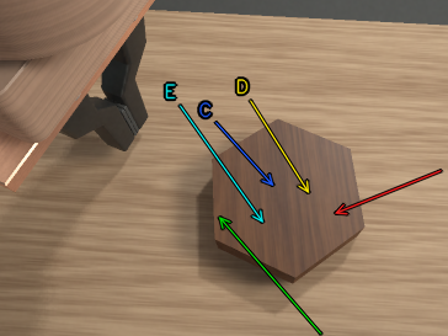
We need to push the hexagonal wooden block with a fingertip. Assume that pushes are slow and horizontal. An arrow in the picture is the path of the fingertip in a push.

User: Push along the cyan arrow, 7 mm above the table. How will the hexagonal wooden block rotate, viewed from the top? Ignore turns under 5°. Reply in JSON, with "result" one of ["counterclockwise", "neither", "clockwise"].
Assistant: {"result": "counterclockwise"}
